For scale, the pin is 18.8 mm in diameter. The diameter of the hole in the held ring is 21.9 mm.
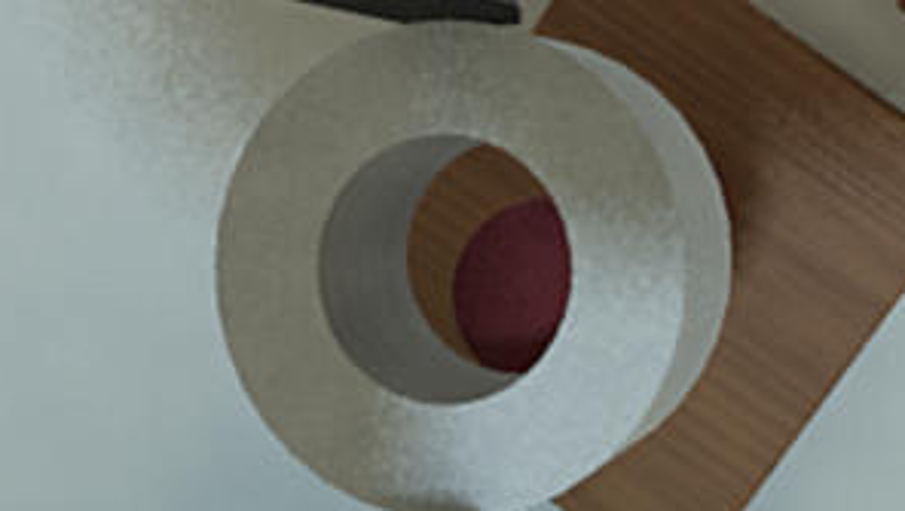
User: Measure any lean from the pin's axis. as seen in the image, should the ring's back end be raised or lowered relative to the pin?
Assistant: it should be lowered.
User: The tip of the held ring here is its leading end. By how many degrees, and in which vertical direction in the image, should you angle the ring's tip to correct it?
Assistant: 6° up
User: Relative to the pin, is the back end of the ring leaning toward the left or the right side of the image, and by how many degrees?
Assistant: Toward the left side, 3 degrees
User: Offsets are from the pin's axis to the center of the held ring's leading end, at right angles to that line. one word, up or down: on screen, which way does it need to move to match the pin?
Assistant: down
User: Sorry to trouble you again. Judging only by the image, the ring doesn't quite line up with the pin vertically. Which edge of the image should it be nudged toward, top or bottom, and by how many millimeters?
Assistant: Bottom, 5 mm
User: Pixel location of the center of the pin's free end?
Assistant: (546, 297)
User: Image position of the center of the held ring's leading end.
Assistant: (517, 255)
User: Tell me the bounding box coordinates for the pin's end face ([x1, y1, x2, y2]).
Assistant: [452, 200, 642, 394]
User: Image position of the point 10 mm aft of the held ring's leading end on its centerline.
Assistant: (481, 262)
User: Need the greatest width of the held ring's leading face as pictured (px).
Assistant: 437
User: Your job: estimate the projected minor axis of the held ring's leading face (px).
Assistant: 412
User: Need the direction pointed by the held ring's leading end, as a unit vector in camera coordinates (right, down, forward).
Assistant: [0.22, 0.04, 0.97]
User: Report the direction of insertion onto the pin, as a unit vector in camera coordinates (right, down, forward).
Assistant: [0.17, -0.07, 0.98]
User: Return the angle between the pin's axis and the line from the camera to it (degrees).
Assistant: 18
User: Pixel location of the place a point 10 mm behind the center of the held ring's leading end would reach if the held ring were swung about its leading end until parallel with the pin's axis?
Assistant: (486, 274)
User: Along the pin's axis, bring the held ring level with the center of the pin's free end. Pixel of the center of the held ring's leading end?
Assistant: (533, 245)
